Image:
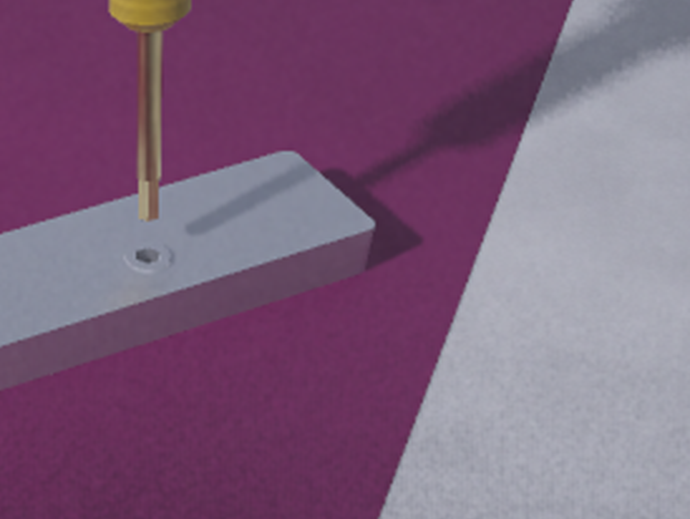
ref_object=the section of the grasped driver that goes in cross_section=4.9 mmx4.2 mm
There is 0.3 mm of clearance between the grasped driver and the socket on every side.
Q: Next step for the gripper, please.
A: Swing the grasped driver's rear end 4° right and 4° towards the camera, pivoting on its tip. Twist it 3° counterclockwise, as seen from its rear end. Move the grasped driver 1 mm right and 2 mm towards the camera. Then slide it straight in.
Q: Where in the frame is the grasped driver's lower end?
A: (148, 216)
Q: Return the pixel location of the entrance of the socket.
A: (148, 255)
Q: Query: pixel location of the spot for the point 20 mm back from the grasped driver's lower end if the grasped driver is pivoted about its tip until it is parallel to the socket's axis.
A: (155, 136)
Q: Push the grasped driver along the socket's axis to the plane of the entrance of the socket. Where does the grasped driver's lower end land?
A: (145, 248)
